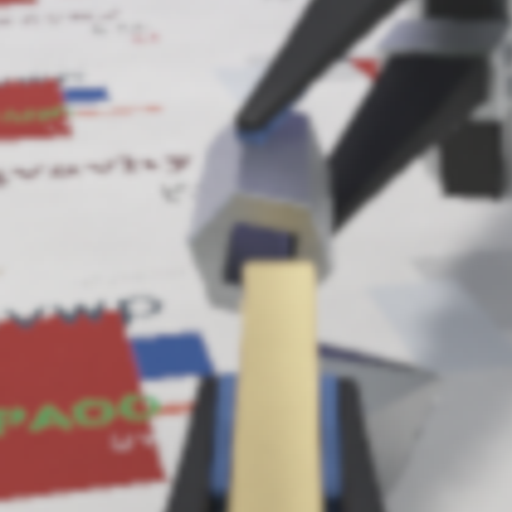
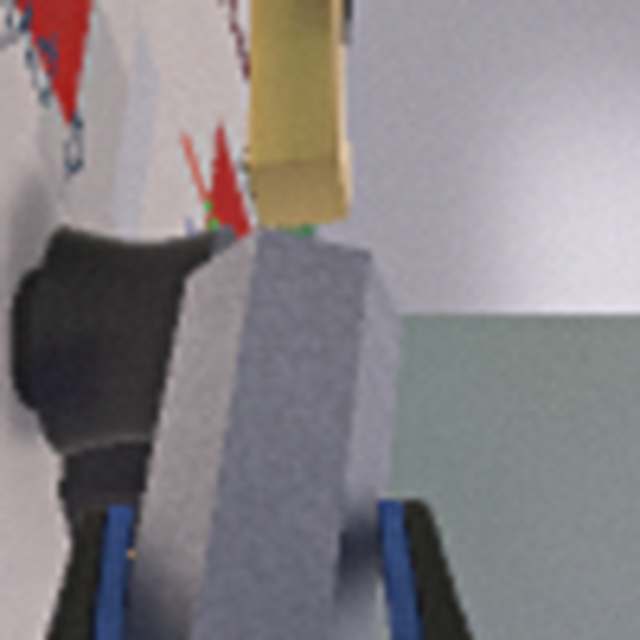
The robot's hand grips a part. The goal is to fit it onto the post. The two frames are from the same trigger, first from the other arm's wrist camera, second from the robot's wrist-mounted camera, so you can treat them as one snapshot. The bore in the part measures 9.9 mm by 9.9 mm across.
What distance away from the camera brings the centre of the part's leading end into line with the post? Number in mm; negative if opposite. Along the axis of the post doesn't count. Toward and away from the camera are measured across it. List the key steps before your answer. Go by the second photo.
The second photo: leading end at (295, 298), post at (298, 193)
The first photo: leading end at (260, 258), post at (279, 294)
Let g be the gap along the axis, d the offset away from the second photo's camera, and s the offset to the right in the second photo
s ≈ -0.4 mm
In the second photo it looks 10.4 mm out along the axis: 0.72 g + 0.7 d = 10.4
In the first photo it looks -2.9 mm across the axis (right is positive): -0.99 d - 0.13 s = -2.9
Solving: g = 11.5 mm, d = 3.0 mm
Final answer: -3.0
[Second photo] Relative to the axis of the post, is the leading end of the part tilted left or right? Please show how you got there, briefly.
Leading end at (295, 298)
30 mm back along its center line: (259, 556)
If it were straight, that would be at (297, 557)
The difference has a component of 38.0 px left
At about 11.43 px/mm, that's 38.0 / 11.43 = 3.3 mm
Its rear end leans asin(3.3 / 30) = 6° that way, so its leading end points right
Final answer: Right
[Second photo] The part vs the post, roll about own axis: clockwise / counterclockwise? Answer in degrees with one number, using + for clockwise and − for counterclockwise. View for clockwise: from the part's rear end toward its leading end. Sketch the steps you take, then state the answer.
Across its leading end, its midline runs from (207, 310) to (387, 285)
Matched to the post, that would run from (202, 299) to (390, 297)
So it's rolled about 11° counterclockwise
Final answer: -11
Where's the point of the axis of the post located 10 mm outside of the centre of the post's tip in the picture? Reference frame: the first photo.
(280, 259)
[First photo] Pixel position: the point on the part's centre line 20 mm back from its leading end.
(263, 211)
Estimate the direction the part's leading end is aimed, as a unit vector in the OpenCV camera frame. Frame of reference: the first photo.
[-0.02, 0.32, -0.95]
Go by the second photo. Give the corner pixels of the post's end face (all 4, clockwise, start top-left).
(245, 165), (339, 155), (350, 220), (259, 229)
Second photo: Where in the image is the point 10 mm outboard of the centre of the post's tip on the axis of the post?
(299, 266)
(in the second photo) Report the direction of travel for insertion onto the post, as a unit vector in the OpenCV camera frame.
[0.01, -0.72, 0.70]
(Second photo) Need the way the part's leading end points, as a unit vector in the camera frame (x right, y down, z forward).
[0.12, -0.72, 0.69]
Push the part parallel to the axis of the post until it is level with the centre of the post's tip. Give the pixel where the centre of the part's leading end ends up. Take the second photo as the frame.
(295, 213)
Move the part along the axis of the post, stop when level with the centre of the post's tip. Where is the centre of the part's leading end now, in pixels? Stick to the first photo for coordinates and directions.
(258, 298)
